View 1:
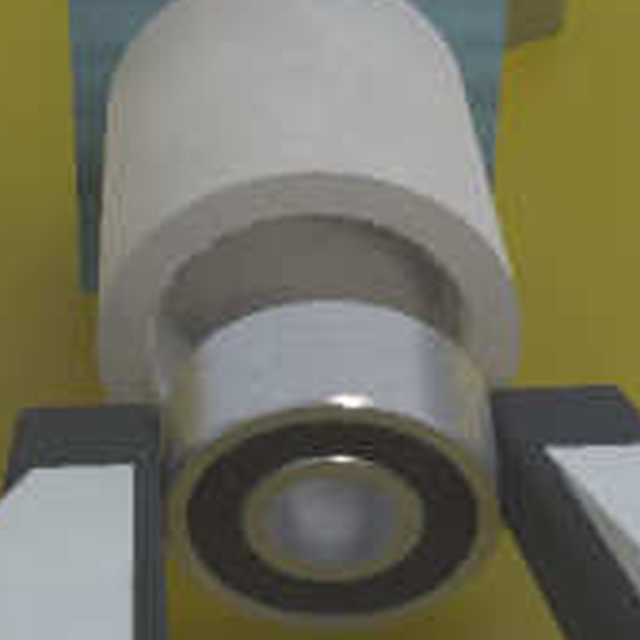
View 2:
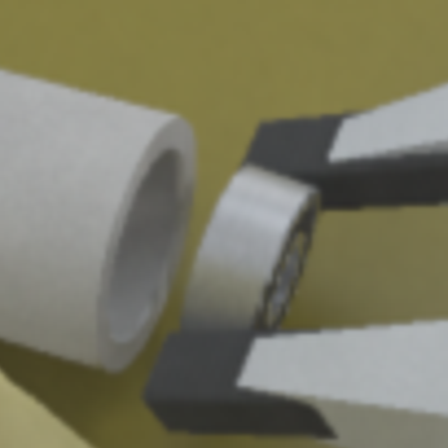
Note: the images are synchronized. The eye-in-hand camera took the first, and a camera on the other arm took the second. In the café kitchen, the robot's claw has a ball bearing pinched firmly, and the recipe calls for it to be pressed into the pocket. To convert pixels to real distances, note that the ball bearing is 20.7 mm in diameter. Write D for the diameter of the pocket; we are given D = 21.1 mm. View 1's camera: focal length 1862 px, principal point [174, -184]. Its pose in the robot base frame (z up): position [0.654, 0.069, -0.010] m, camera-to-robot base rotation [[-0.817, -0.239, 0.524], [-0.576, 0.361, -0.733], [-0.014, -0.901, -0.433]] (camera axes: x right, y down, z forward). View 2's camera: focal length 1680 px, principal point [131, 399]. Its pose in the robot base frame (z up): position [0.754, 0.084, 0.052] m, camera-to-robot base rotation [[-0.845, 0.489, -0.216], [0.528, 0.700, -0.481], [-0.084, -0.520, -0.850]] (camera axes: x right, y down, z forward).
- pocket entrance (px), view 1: [309, 346]
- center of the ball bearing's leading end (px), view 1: [326, 420]
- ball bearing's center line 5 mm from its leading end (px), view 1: [330, 483]
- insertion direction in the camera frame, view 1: [-0.01, -0.43, 0.90]
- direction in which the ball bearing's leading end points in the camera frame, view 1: [0.03, -0.50, 0.87]
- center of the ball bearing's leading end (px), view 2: [218, 255]
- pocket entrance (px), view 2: [148, 246]
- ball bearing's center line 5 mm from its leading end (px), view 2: [260, 271]
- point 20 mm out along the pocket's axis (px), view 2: [319, 294]
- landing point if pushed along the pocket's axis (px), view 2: [149, 236]
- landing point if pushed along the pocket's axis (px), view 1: [317, 333]

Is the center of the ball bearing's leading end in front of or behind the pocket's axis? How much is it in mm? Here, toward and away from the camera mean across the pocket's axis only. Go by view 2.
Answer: in front, 0.6 mm

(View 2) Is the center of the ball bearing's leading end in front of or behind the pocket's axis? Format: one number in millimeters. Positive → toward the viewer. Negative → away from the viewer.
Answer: 0.6
